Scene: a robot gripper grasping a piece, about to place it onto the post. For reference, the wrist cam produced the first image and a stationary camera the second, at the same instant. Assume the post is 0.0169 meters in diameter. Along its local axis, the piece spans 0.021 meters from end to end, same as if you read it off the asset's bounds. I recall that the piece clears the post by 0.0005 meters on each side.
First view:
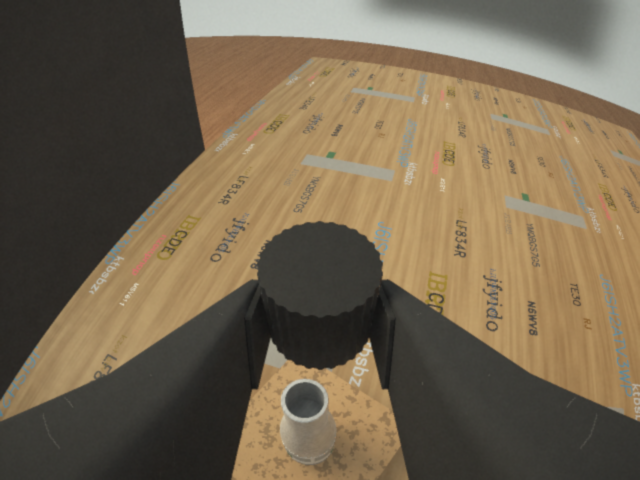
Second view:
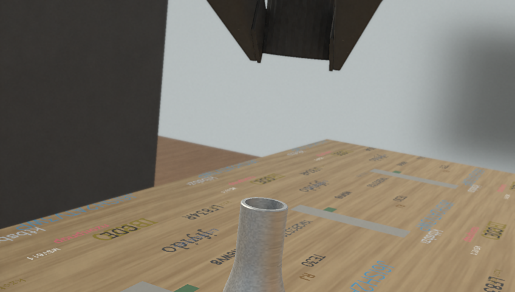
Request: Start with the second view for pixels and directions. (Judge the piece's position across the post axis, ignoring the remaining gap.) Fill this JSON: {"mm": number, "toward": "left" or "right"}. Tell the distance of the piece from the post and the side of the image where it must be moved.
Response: {"mm": 5.3, "toward": "left"}
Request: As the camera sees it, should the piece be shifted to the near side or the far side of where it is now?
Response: the far side
